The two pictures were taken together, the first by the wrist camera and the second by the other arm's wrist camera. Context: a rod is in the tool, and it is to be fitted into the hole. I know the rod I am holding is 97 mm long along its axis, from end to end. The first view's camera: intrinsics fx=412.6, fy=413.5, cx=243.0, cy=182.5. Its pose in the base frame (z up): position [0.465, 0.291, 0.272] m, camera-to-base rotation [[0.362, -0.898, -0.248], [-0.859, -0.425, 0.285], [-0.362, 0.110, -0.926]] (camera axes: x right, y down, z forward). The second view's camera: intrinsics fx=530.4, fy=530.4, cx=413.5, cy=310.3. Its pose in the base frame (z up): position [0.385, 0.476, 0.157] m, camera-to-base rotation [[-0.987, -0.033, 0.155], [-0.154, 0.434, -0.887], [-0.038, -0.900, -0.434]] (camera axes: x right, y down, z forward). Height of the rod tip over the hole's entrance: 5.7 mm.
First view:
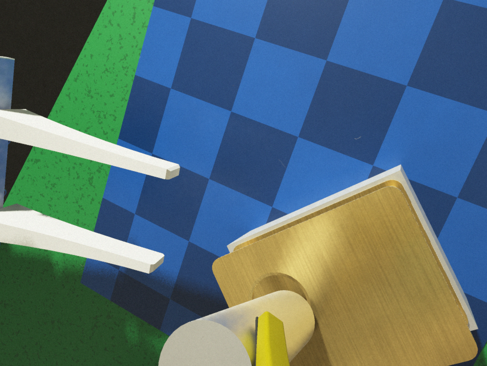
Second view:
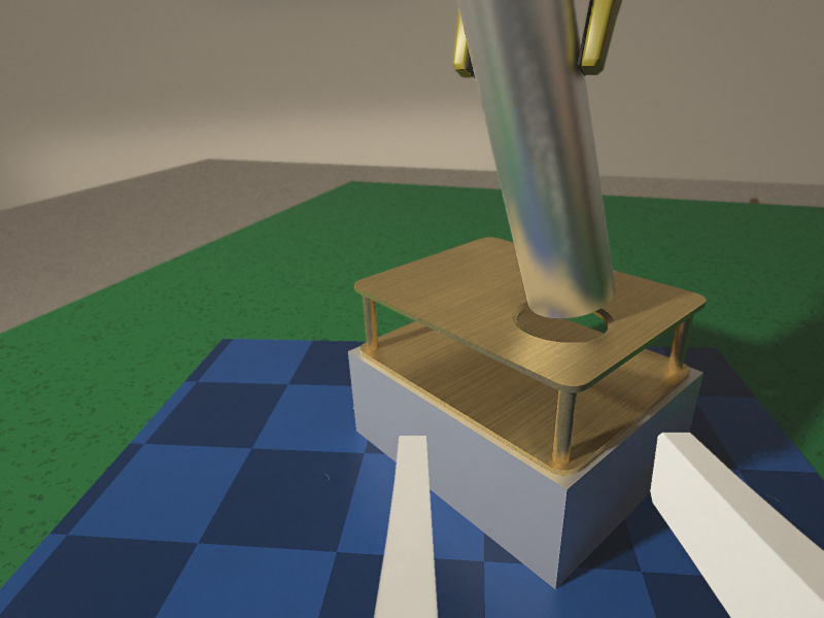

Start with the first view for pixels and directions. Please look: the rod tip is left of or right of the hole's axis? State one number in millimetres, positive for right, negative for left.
5.3
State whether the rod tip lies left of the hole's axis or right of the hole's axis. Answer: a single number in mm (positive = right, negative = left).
5.3
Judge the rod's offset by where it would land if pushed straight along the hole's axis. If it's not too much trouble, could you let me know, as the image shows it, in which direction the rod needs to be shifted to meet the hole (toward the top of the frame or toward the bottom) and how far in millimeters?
Toward the top of the frame, 5.5 mm
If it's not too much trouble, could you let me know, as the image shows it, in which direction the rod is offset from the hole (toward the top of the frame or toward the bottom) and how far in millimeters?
Toward the bottom of the frame, 5.5 mm
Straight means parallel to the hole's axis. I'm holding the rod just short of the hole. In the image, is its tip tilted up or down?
Down
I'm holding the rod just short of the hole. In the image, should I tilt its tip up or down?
Up
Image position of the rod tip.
(285, 320)
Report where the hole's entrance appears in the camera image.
(278, 304)
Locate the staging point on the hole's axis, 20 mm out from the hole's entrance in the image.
(266, 320)
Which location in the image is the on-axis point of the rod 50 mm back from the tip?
(255, 340)
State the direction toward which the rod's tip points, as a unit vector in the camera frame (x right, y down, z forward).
[0.33, 0.15, 0.93]
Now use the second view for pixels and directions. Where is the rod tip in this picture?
(570, 295)
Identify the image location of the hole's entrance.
(562, 318)
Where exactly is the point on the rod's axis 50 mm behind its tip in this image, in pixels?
(543, 154)
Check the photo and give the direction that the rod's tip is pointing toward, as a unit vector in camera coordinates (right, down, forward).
[0.30, 0.84, 0.46]
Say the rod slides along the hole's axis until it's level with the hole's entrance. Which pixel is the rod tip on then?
(569, 309)
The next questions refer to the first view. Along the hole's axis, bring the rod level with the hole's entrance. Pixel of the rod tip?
(288, 315)
